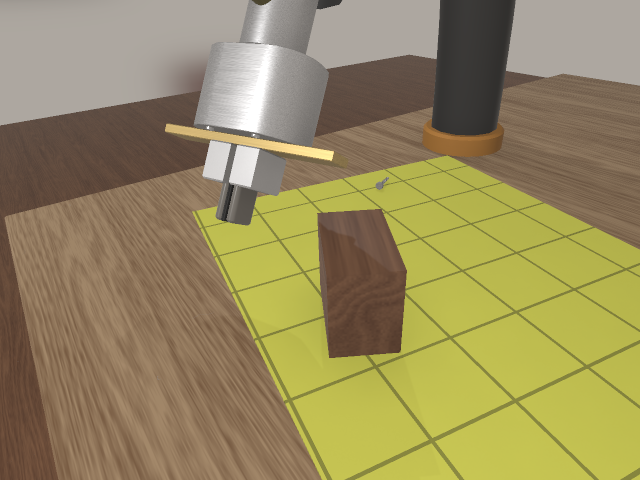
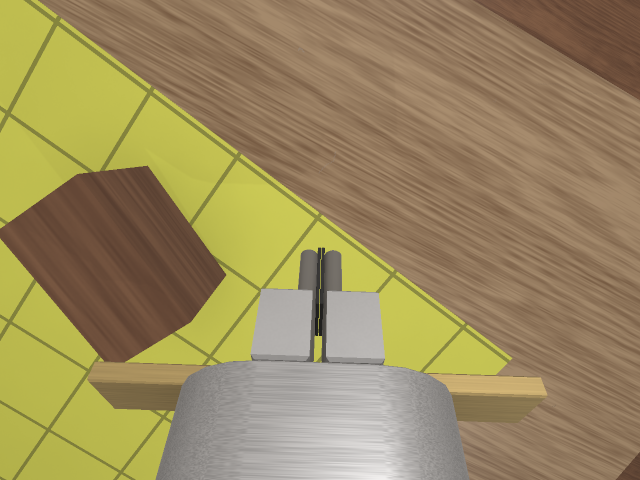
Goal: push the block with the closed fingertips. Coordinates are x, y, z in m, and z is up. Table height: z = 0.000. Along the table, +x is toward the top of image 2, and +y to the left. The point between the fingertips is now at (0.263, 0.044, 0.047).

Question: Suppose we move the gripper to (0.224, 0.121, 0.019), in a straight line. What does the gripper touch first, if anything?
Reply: The block

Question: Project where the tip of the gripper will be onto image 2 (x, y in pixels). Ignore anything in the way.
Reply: (163, 324)
